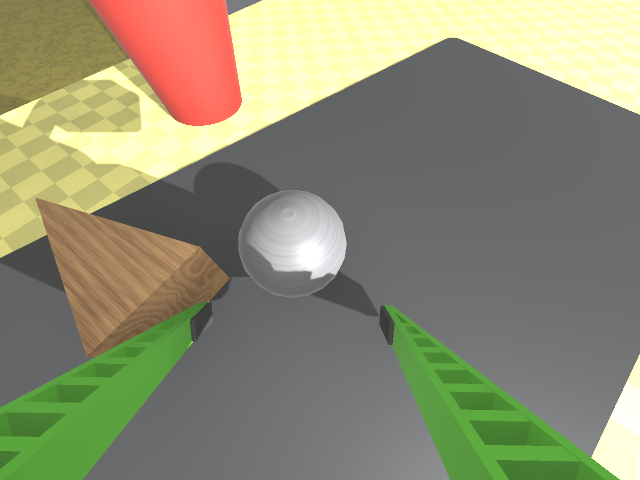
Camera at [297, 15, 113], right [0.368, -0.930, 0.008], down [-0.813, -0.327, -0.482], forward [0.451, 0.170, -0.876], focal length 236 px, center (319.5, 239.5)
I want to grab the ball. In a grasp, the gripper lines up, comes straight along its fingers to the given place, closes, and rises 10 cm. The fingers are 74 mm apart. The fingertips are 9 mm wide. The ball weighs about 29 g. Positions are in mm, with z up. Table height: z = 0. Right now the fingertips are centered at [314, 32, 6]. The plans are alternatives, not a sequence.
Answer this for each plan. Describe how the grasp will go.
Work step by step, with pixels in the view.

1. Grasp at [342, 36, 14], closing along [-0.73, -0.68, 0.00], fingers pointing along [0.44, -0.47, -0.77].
Open fingertips: [287, 191] and [342, 326]
Their height above the table: 14 mm
Way in: clear.
The fingers overlap it by 34 mm from their tips.
Width at the pads: 44 mm
Once gripped, the pads press on it head-on.
Weight: about 29 g
Center of mass: [293, 243]
The pads can hold that.
Answer: It's held firmly, and lifts cleanly.

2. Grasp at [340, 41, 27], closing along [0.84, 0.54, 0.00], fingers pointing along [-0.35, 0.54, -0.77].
Open fingertips: [287, 171] and [314, 326]
Their height above the table: 27 mm
Way in: clear.
The fingers overlap it by 17 mm from their tips.
Width at the pads: 43 mm
Once gripped, the pads press on it about 15° from head-on.
Weight: about 29 g
Center of mass: [293, 243]
The pads can hold that.
Answer: It's held firmly, and lifts cleanly.

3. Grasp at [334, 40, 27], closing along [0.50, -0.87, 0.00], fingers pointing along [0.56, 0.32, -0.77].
Open fingertips: [201, 258] and [381, 235]
Their height above the table: 27 mm
Way in: a finger hits the triangular block at [175, 270].
Answer: A finger hits the triangular block on the way in.

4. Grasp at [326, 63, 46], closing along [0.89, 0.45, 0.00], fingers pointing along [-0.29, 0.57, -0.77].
Open fingertips: [228, 145] and [200, 334]
Their height above the table: 46 mm
Way in: clear.
Between the pads: nothing. They close 6 mm to the side of it.
Answer: The fingers miss it, and close on air.

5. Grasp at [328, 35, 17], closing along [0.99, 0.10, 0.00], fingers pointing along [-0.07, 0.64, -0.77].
Open fingertips: [268, 365] and [322, 206]
Their height above the table: 17 mm
Way in: clear.
The fingers overlap it by 23 mm from their tips.
Width at the pads: 44 mm
Once gripped, the pads press on it about 15° from head-on.
Weight: about 29 g
Center of mass: [293, 243]
The pads can hold that.
Answer: It's held firmly, and lifts cleanly.

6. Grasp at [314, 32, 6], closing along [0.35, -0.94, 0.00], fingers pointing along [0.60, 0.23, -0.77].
Open fingertips: [212, 311] and [379, 314]
Their height above the table: 6 mm
Way in: clear.
Between the pads: nothing. They close 4 mm to the side of it.
Answer: The fingers miss it, and close on air.

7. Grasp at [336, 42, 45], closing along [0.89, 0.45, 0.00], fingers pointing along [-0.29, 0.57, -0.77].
Open fingertips: [284, 145] and [288, 328]
Their height above the table: 45 mm
Way in: clear.
The fingers overlap it by 4 mm from their tips.
They meet a corner or a slope.
That's too steep for friction to hold.
Answer: It slips out of the fingers as they lift.

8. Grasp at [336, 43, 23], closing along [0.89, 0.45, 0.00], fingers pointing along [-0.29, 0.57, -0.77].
Open fingertips: [289, 179] and [294, 336]
Their height above the table: 23 mm
Way in: clear.
The fingers overlap it by 23 mm from their tips.
Width at the pads: 44 mm
Once gripped, the pads press on it head-on.
Weight: about 29 g
Center of mass: [293, 243]
The pads can hold that.
Answer: It's held firmly, and lifts cleanly.
